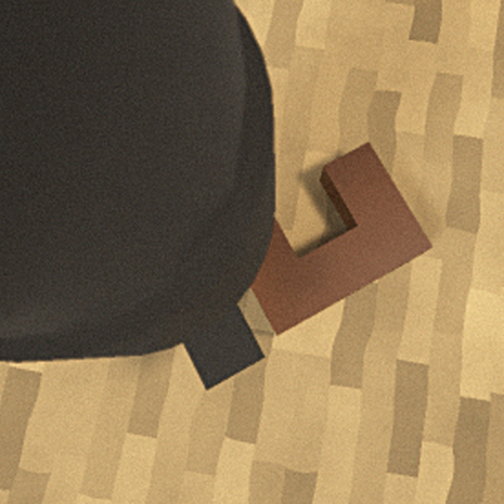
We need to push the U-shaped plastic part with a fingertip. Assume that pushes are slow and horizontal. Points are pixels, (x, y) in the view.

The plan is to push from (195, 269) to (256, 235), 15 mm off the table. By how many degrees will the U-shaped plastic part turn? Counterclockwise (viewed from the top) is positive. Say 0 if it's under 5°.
-10
